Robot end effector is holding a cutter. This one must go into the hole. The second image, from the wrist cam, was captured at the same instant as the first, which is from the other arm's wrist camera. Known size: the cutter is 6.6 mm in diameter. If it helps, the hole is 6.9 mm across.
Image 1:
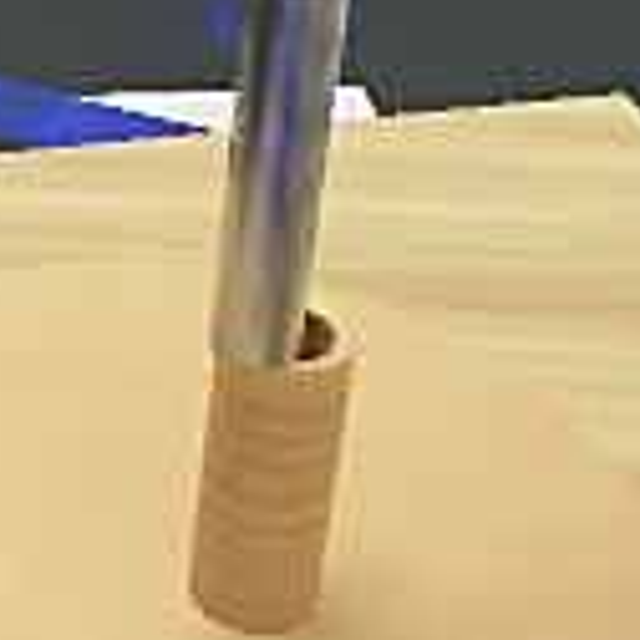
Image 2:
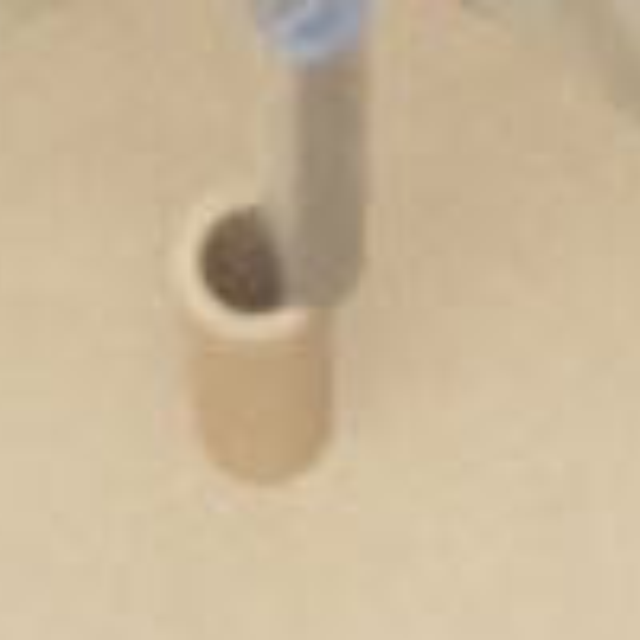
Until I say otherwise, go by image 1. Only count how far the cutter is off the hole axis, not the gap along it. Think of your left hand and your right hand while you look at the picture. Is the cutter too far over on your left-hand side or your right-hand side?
It's too far over on the left-hand side.
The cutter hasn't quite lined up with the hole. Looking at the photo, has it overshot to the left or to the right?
It has overshot to the left.
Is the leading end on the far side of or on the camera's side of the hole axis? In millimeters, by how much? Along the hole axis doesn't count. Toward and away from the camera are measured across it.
camera's side, 3 mm
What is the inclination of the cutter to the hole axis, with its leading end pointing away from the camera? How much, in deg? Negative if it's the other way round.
+1
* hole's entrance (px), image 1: (288, 329)
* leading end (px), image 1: (253, 348)
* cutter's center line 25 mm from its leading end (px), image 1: (292, 41)
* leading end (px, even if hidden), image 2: (313, 264)
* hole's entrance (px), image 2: (252, 258)
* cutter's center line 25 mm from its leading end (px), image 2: (311, 54)
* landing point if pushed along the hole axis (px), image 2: (313, 265)
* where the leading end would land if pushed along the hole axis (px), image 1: (253, 351)
